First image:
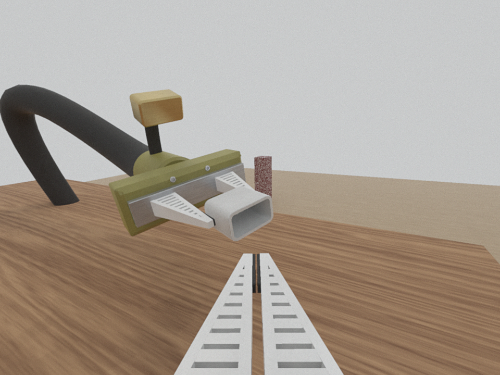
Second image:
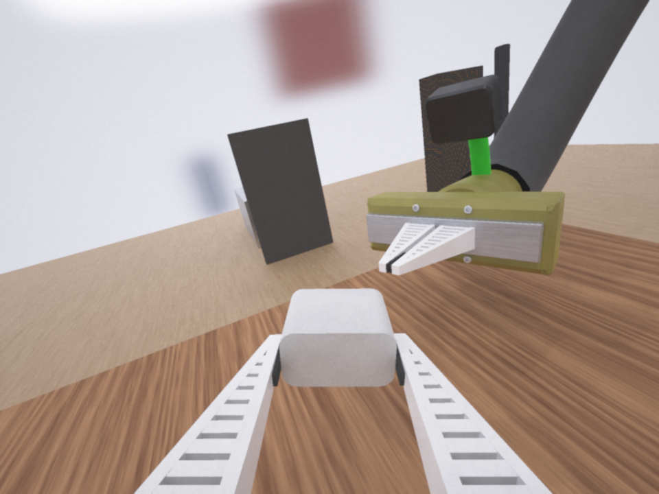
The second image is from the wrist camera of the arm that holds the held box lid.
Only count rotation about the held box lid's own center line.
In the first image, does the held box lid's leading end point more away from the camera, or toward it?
toward
